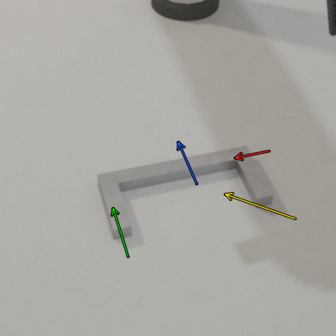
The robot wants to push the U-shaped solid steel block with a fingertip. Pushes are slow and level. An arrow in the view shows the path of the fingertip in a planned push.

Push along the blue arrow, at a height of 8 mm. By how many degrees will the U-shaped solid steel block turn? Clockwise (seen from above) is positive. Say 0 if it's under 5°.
-20
